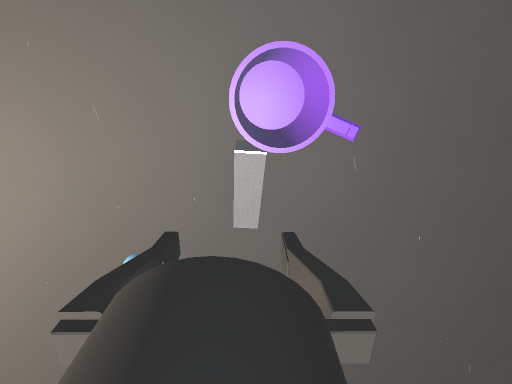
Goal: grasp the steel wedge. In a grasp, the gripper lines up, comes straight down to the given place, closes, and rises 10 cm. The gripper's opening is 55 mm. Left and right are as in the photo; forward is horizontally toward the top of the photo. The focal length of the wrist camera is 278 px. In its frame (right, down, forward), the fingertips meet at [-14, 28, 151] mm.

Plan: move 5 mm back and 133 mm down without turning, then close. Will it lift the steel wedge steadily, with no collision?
Yes.

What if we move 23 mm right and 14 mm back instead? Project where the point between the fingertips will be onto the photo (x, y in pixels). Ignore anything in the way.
[272, 264]

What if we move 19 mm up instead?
[227, 264]

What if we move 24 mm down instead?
[232, 222]

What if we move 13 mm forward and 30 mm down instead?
[232, 200]
